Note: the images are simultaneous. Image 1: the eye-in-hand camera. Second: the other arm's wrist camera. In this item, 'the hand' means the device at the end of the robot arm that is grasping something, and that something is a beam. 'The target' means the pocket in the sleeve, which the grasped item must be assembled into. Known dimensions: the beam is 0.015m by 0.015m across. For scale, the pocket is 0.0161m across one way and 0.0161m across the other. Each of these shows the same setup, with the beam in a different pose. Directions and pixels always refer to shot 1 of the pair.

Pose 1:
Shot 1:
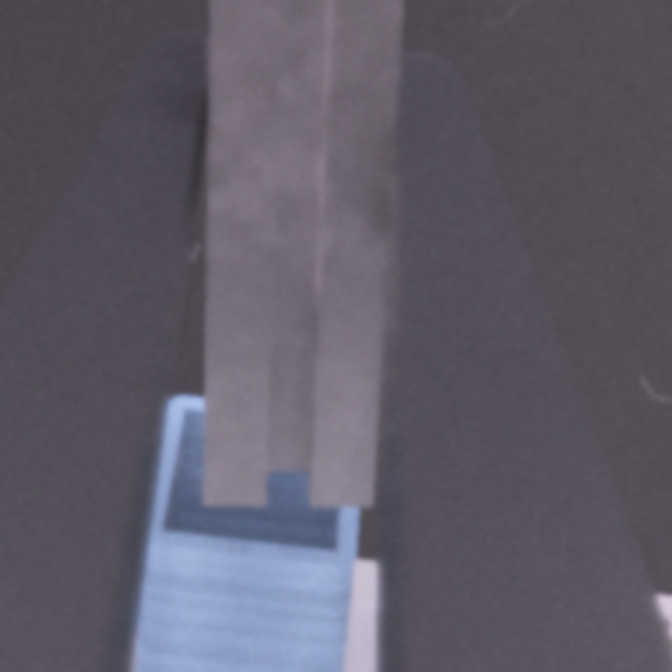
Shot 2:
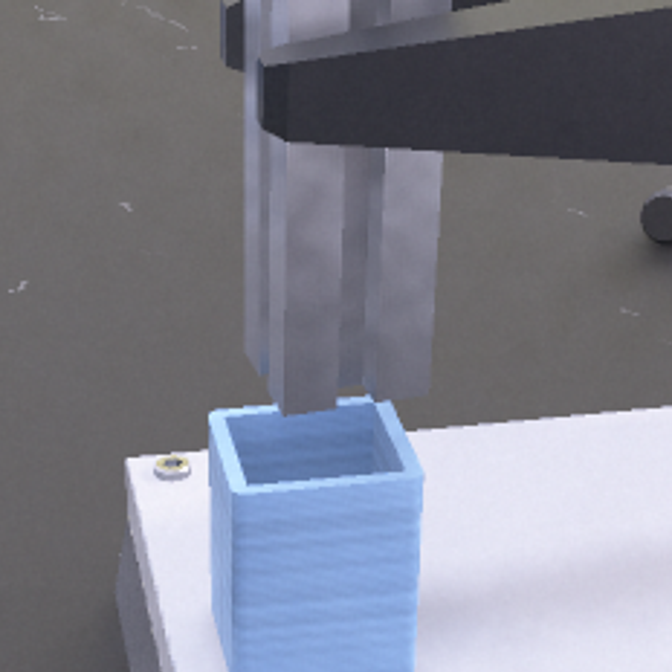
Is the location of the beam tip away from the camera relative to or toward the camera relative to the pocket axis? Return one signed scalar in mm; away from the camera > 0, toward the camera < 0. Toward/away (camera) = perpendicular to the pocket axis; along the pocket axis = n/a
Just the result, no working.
-3
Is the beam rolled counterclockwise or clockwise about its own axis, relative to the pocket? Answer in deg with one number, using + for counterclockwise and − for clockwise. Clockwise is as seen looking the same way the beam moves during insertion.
6.1
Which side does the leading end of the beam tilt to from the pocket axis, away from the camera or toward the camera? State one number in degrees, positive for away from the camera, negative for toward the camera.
-0.1
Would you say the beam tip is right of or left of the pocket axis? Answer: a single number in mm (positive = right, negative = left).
2
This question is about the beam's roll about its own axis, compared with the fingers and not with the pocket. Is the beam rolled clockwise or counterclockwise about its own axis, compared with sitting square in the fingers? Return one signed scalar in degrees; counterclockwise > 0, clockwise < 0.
4.4
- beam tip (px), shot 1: [285, 445]

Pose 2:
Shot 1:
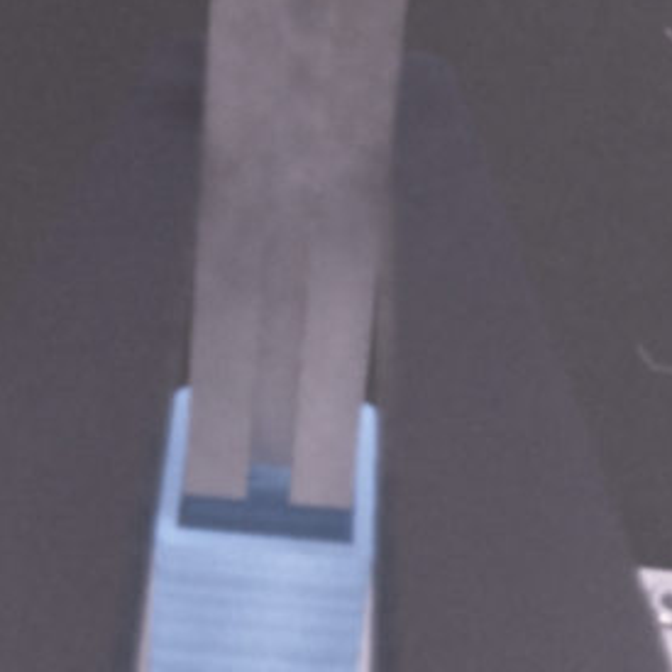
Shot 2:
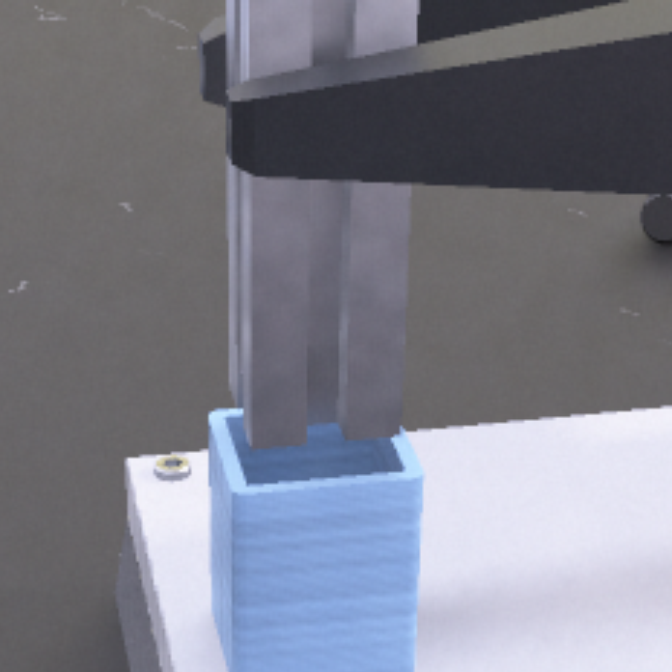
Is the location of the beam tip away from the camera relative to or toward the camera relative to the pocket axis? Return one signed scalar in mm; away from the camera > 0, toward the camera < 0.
0
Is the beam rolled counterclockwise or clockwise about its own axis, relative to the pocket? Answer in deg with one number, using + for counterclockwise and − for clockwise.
0.0
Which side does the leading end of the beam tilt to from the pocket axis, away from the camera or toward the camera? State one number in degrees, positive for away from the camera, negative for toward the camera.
0.0
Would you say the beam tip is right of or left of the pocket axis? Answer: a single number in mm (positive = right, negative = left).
0
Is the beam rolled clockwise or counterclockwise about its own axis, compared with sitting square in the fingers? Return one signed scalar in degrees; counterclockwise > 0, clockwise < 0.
0.0
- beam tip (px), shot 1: [272, 439]

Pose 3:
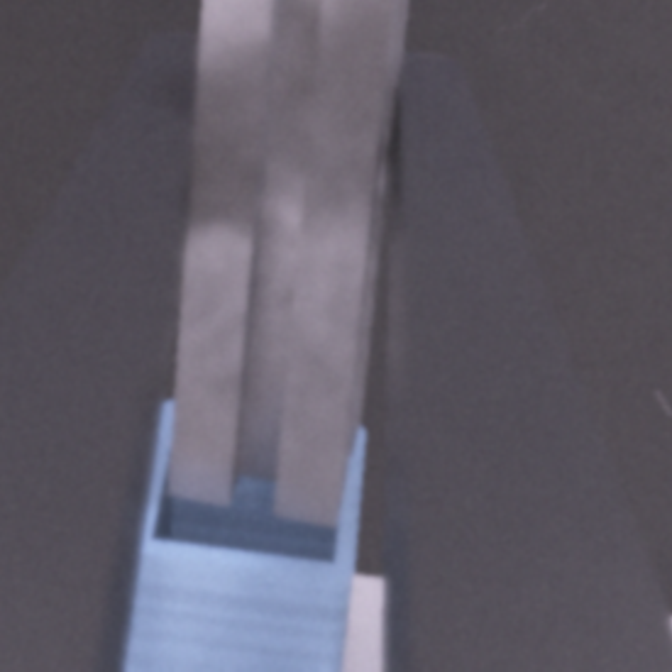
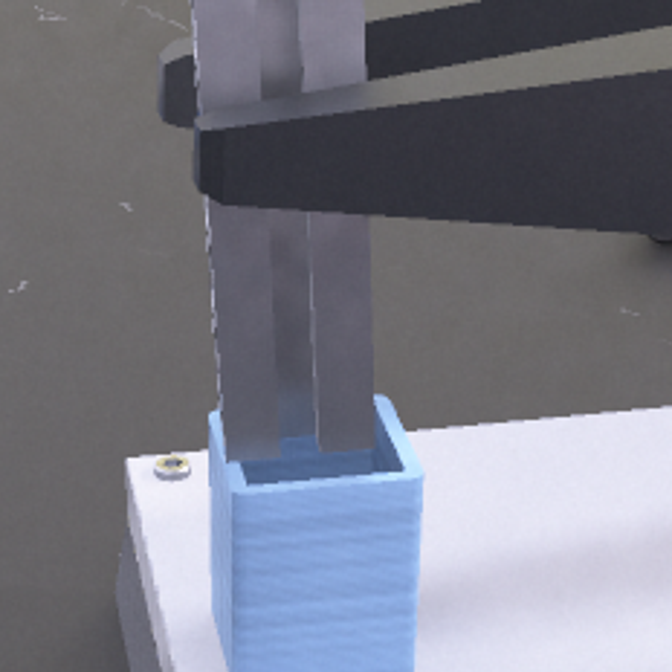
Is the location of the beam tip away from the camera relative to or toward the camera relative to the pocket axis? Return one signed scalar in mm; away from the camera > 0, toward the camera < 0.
2
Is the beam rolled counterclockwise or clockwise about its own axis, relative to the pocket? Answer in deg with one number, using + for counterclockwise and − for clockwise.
-5.1
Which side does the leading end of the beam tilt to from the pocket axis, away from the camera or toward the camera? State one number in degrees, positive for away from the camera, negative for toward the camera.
-2.9
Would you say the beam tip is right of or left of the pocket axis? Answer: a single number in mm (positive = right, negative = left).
1
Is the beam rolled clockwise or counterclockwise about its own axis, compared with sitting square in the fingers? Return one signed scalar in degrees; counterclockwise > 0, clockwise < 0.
-7.8
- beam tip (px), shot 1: [267, 455]
